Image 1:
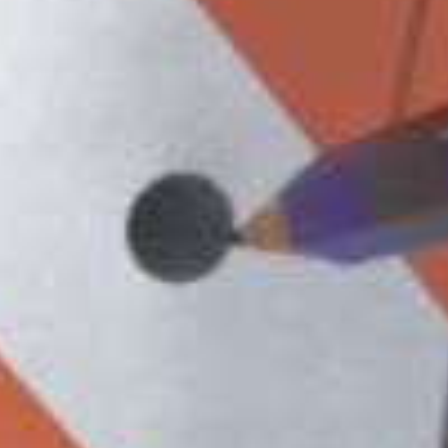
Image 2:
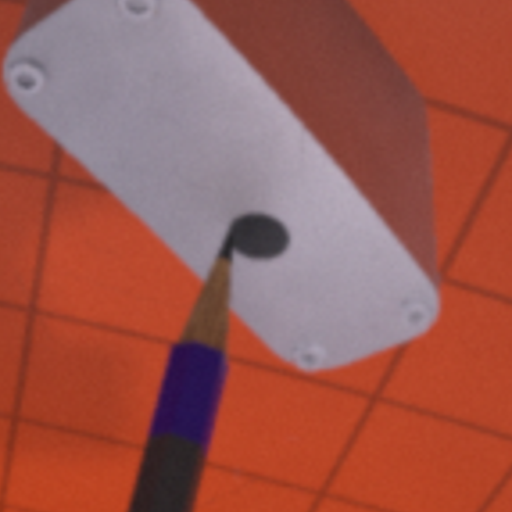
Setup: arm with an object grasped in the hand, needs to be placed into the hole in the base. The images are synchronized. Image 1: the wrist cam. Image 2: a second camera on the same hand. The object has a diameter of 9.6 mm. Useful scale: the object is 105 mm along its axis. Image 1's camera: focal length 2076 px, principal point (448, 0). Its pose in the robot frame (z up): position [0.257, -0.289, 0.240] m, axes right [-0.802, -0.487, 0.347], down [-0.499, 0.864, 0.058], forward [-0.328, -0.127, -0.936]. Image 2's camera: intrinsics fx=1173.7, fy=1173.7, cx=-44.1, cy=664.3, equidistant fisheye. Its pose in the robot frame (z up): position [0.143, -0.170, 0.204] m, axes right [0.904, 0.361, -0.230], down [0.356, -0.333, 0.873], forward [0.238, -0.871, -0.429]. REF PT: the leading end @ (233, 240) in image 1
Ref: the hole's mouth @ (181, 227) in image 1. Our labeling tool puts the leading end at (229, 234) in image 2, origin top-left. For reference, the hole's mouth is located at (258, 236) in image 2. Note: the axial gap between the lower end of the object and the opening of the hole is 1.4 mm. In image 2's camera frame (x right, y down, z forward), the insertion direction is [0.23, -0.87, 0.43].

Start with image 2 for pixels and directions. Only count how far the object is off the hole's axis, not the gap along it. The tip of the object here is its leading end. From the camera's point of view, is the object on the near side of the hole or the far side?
The near side.
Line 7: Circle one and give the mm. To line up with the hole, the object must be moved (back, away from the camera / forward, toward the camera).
Back, away from the camera, 0.9 mm
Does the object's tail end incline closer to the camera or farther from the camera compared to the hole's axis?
Farther
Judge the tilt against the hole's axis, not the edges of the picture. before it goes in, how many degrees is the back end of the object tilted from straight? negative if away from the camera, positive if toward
-15.8°
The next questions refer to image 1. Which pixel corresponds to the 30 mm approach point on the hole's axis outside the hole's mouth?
(269, 290)
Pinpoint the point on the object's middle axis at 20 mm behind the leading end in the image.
(318, 213)
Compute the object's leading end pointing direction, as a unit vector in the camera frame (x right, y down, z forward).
[-0.44, 0.21, 0.87]
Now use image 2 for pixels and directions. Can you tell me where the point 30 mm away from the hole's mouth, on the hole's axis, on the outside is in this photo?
(243, 371)
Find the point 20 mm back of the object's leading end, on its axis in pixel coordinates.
(204, 339)
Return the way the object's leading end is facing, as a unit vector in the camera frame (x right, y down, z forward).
[0.29, -0.95, 0.15]
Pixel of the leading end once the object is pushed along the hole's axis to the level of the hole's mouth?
(230, 228)
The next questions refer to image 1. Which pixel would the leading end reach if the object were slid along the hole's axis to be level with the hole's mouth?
(230, 237)
